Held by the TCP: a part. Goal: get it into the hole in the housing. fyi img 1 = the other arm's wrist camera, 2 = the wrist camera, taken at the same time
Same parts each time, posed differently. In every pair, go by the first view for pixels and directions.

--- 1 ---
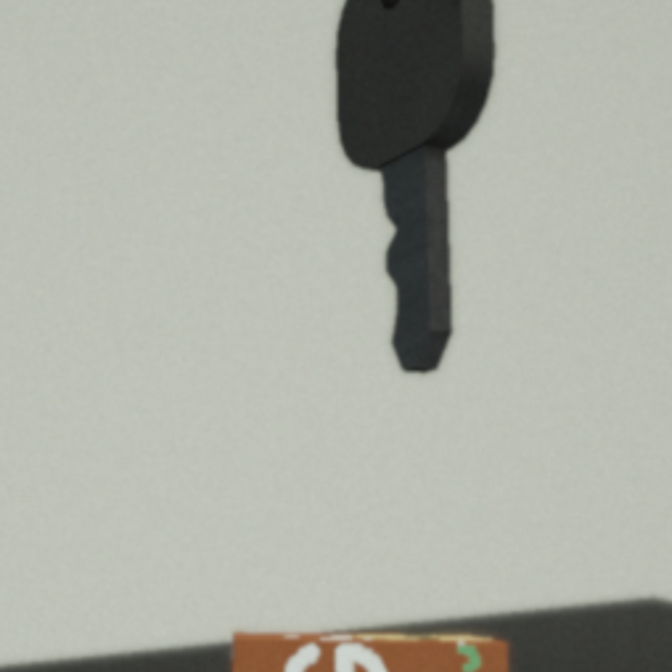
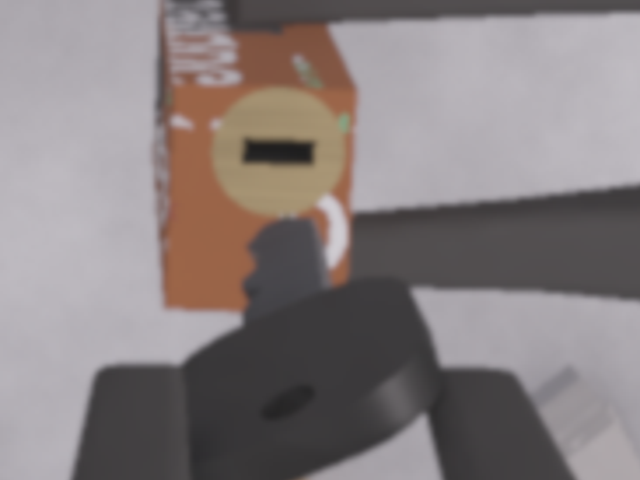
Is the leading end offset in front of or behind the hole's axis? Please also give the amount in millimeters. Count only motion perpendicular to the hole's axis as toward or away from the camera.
Behind, 1.8 mm
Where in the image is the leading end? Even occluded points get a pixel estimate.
(419, 371)

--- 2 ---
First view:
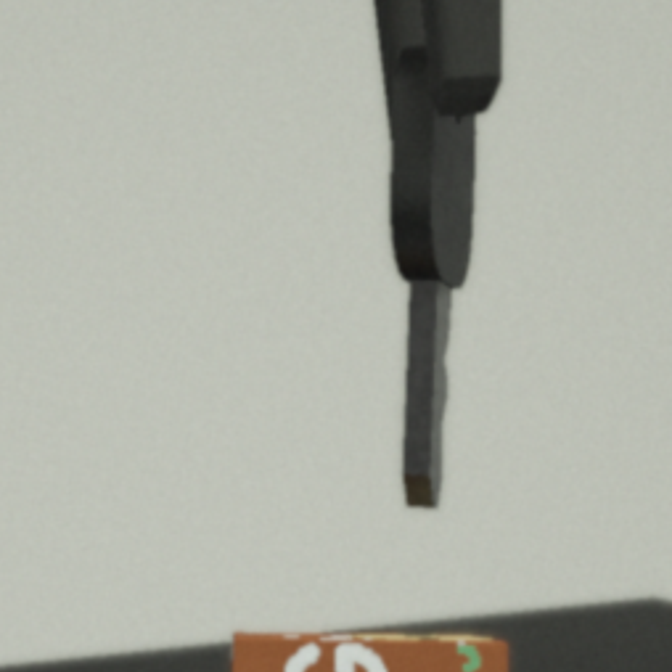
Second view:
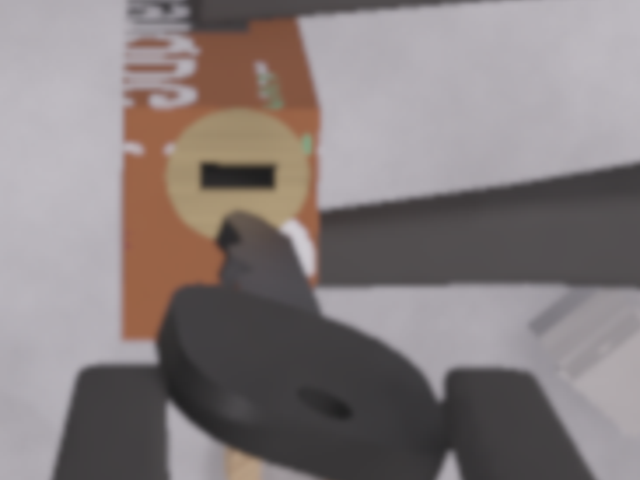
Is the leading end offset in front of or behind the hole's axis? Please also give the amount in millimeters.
0.0 mm
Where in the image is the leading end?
(422, 508)

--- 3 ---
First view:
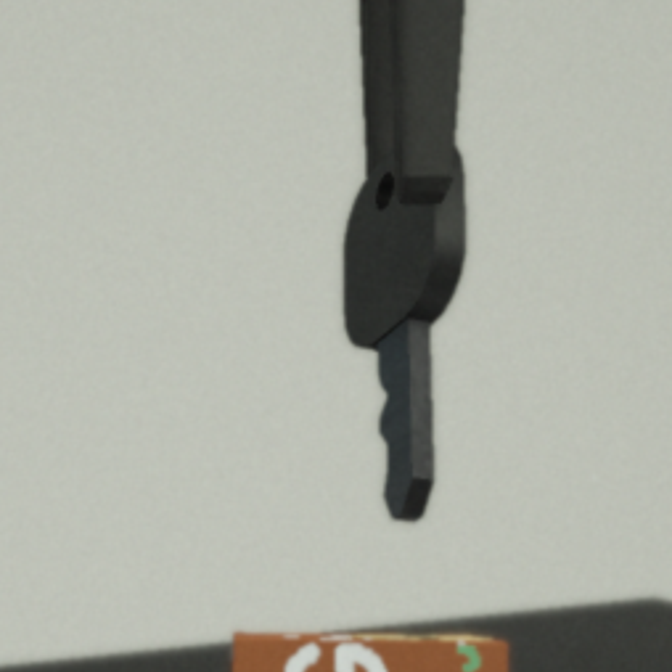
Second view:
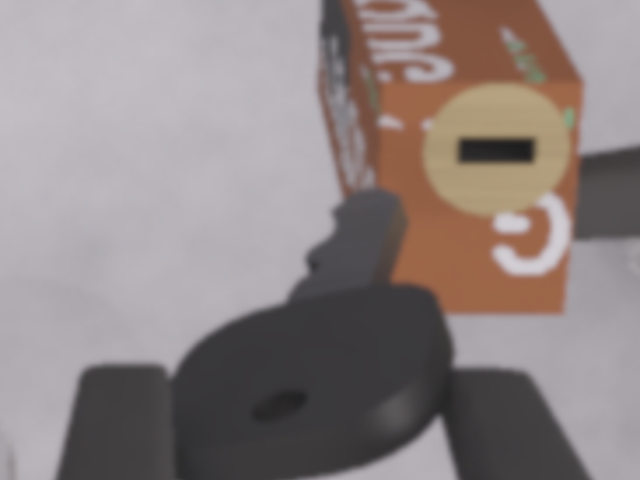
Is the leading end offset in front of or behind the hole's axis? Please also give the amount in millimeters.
Behind, 12.3 mm
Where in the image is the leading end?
(407, 518)

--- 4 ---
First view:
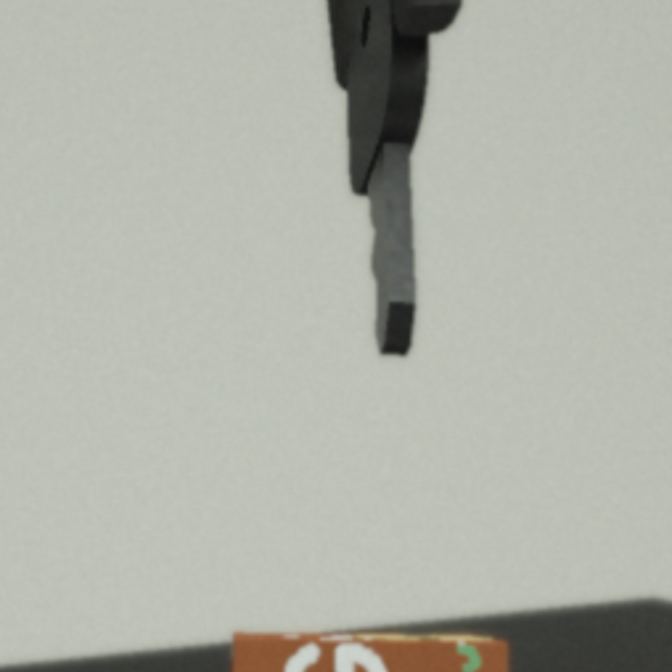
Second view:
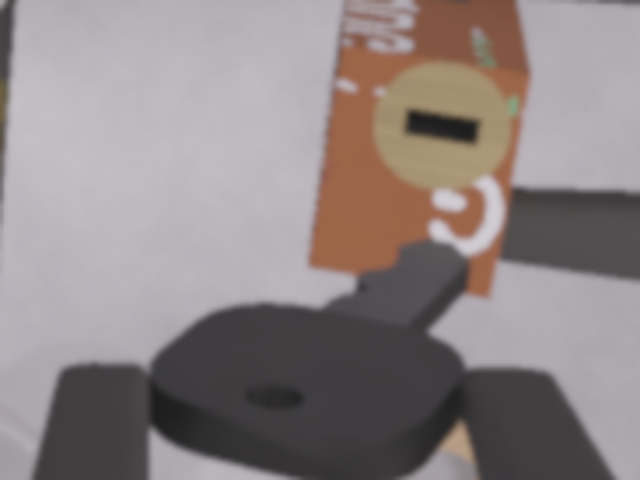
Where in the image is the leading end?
(395, 350)
